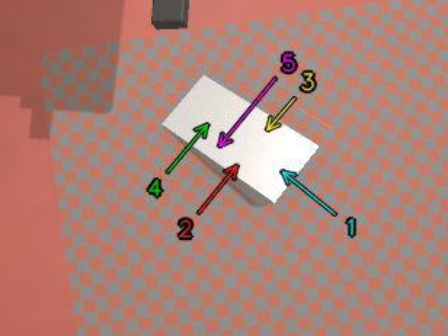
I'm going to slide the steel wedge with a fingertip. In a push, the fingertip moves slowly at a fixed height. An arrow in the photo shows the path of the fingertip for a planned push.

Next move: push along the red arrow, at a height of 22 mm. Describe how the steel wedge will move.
It slides along with almost no turn.
